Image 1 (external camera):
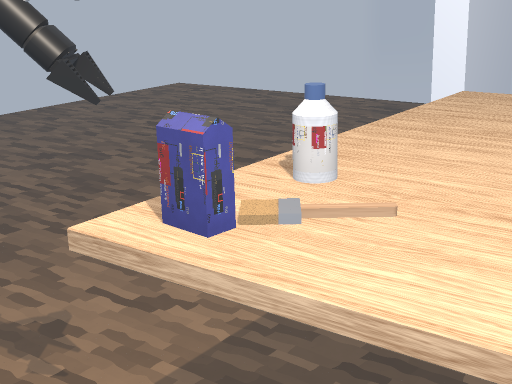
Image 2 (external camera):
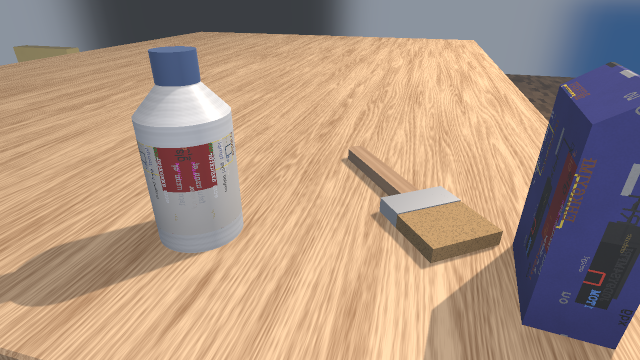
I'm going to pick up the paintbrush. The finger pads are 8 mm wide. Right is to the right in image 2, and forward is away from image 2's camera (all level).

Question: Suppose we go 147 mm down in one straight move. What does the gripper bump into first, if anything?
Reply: The table
